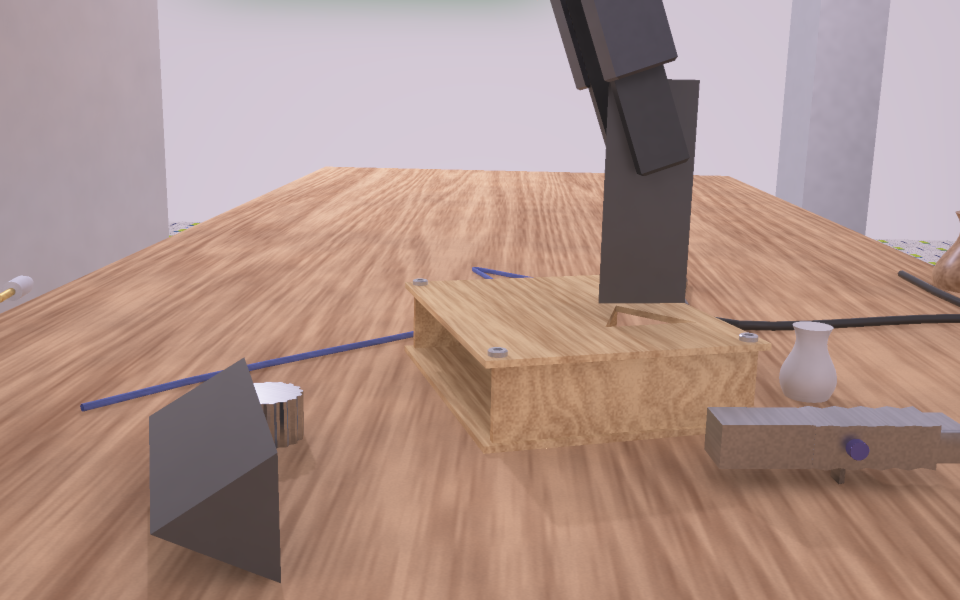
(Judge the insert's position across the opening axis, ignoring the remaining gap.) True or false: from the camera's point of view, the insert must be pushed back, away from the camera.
False

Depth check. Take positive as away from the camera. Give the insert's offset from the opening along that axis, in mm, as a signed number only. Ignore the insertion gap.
+5.4

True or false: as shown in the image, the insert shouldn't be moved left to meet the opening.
True

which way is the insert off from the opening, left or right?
left

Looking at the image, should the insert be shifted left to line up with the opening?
No
